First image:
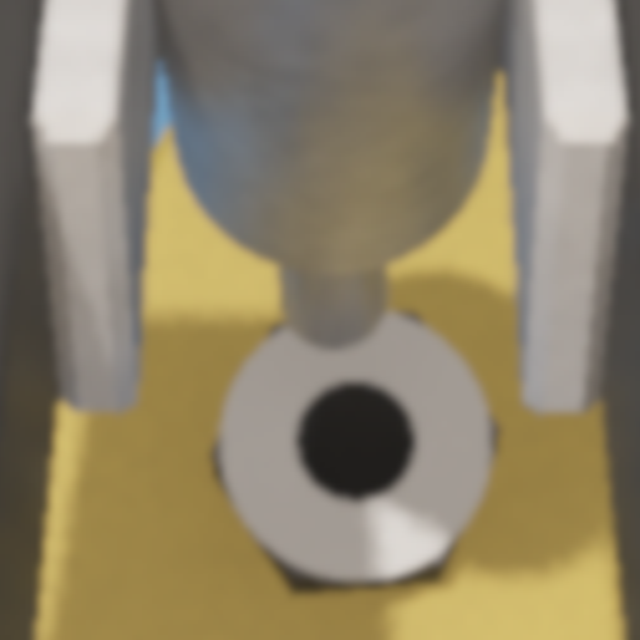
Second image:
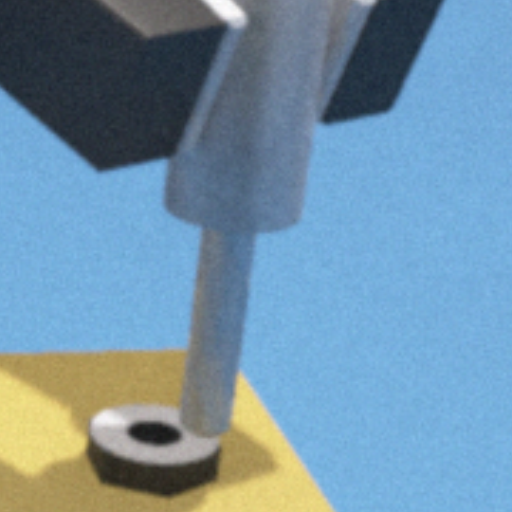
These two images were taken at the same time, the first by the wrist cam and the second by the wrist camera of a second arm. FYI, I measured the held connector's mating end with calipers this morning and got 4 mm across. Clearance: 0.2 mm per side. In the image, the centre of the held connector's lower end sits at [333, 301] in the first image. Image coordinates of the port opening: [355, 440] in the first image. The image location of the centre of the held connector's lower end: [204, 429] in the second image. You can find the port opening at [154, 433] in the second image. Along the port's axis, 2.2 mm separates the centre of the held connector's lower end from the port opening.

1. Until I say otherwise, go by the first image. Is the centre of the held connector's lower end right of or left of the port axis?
Left
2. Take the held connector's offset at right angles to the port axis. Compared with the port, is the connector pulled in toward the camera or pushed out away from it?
Pushed out
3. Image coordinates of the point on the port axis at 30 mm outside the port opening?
[364, 140]
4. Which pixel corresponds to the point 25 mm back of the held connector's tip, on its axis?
[330, 29]
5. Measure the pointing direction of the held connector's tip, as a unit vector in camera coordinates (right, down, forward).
[0.00, 0.53, 0.85]
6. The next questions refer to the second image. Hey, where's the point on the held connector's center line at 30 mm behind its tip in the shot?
[252, 48]
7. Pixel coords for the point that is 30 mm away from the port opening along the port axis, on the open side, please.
[196, 62]
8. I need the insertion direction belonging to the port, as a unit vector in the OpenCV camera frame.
[-0.04, 0.89, 0.45]
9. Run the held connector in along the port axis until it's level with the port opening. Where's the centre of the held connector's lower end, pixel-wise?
[200, 455]
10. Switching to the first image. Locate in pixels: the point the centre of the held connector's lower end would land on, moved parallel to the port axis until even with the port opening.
[333, 320]
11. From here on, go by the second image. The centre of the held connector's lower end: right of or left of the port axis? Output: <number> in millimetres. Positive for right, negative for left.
+4
